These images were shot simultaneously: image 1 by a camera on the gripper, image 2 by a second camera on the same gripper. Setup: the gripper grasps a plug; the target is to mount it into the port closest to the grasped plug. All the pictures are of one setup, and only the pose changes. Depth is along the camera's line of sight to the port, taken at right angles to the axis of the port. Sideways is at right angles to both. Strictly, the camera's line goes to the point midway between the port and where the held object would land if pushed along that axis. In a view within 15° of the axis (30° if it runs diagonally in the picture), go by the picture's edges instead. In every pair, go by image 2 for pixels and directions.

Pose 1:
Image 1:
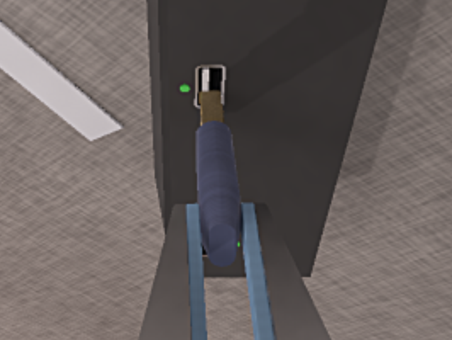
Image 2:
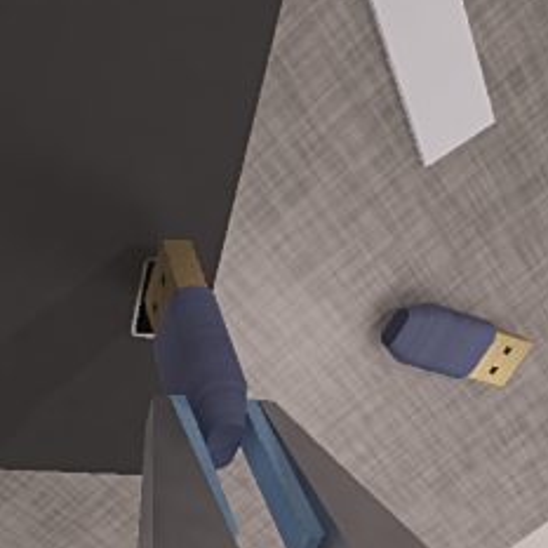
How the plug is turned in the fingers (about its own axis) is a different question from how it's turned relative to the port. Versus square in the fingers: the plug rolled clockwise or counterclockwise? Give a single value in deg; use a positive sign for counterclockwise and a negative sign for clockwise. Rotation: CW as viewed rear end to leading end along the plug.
1

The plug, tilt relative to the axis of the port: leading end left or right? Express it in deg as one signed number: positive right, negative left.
9

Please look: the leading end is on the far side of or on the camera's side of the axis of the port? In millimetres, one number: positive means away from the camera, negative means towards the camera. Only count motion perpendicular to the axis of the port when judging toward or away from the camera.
-5

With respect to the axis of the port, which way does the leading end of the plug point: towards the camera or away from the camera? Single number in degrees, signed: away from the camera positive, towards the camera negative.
-14

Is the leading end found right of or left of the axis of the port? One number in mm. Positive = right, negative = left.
3
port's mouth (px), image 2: [156, 298]

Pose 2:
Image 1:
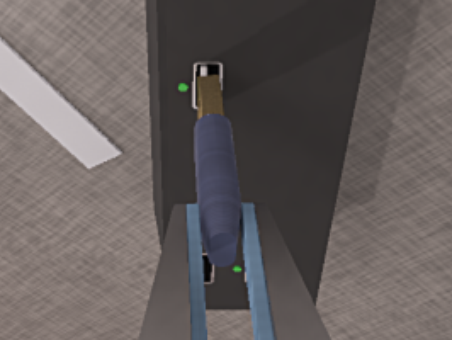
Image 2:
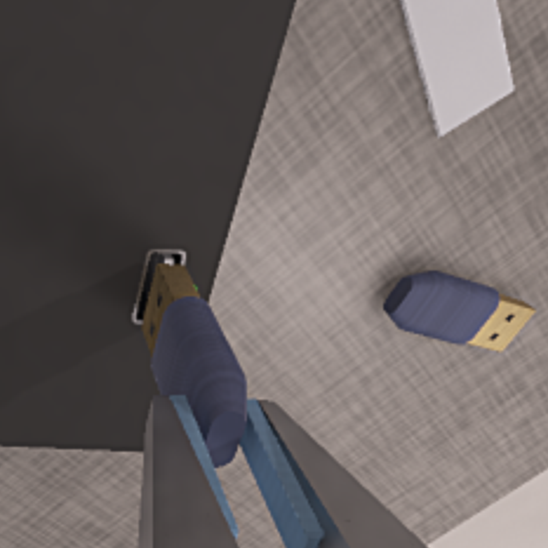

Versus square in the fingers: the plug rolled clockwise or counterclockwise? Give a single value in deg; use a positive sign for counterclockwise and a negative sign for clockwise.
0

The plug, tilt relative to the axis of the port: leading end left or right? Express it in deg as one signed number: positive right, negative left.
0

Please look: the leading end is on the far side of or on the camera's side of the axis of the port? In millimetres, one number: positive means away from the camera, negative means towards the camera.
0

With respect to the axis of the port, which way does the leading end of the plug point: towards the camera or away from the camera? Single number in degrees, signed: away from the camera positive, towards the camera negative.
0

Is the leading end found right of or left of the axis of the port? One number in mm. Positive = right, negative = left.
0
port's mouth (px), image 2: [158, 288]

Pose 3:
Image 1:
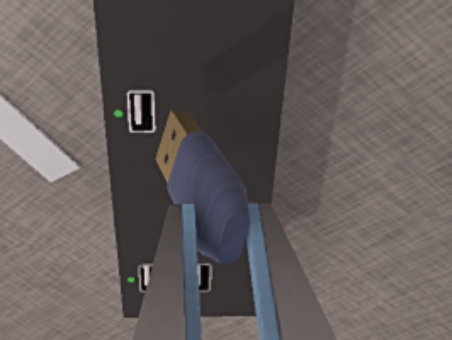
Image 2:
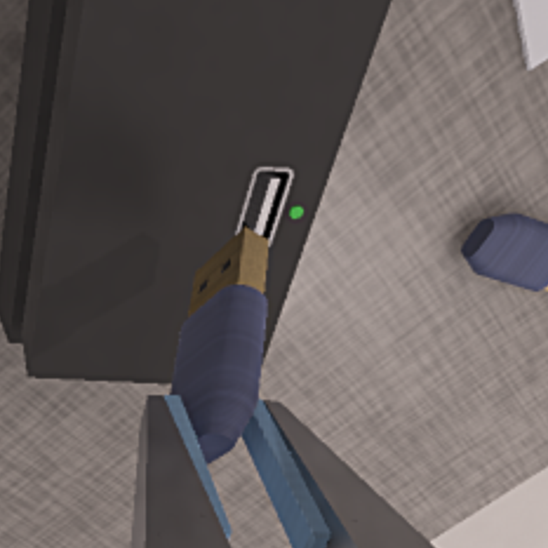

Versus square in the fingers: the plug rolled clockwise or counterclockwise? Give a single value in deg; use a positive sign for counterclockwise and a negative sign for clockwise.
-18

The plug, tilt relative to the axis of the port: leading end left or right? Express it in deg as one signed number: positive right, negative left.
25

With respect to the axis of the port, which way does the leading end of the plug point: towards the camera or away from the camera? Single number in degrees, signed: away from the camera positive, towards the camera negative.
-3

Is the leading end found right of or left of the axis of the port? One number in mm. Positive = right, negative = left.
-8
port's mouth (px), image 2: [262, 209]
